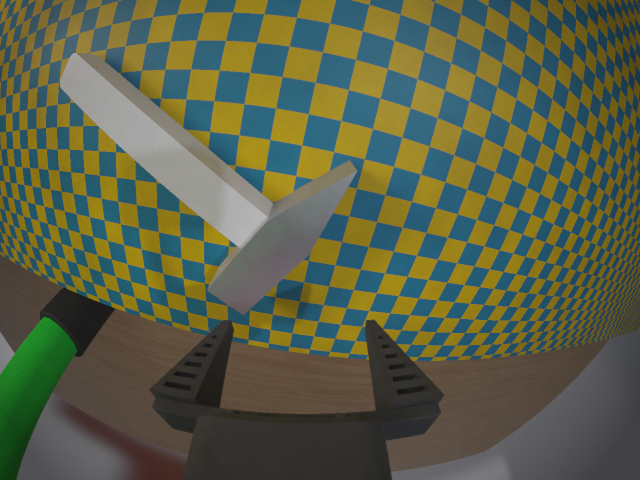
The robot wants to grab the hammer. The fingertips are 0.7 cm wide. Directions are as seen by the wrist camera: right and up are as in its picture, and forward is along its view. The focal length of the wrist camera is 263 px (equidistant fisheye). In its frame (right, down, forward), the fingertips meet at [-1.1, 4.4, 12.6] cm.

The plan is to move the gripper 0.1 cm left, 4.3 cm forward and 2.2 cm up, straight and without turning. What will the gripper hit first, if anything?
The hammer

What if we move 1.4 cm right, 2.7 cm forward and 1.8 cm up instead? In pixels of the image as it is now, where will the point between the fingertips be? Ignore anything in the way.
[324, 282]

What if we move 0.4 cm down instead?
[297, 333]
